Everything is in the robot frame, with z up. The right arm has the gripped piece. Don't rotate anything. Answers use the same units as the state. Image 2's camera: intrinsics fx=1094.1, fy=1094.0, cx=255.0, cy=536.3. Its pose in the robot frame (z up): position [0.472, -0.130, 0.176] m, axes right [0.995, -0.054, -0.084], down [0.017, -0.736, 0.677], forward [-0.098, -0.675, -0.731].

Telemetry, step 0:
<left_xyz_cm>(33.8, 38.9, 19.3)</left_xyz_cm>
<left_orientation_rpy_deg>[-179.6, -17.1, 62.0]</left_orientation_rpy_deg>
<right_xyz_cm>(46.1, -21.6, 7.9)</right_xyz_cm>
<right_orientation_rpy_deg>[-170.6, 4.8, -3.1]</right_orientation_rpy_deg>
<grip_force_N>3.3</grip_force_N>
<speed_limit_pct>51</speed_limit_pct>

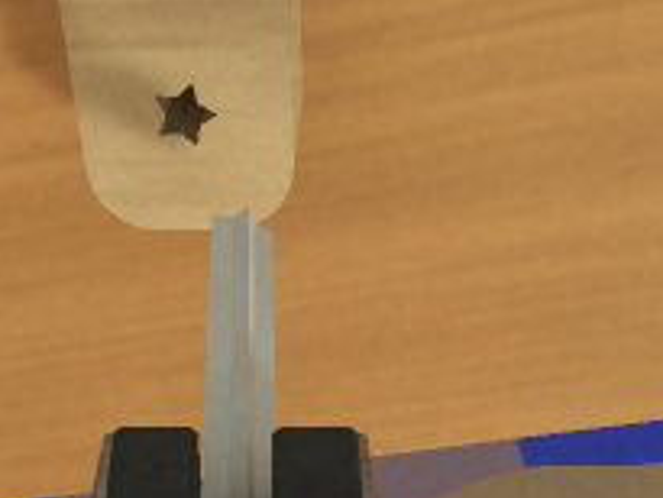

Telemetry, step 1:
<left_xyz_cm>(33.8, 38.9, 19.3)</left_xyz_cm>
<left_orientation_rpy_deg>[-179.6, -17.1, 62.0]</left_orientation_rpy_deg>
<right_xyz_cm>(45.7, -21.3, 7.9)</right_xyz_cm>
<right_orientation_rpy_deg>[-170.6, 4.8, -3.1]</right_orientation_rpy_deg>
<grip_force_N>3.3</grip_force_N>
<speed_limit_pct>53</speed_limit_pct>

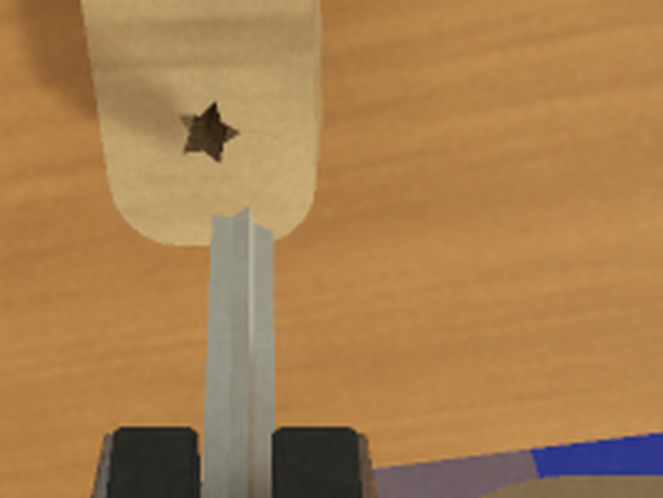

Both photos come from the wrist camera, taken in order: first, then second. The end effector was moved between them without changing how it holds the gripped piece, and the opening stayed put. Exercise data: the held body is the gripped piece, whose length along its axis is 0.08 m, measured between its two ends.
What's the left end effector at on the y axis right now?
38.9
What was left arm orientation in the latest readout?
[-179.6, -17.1, 62.0]
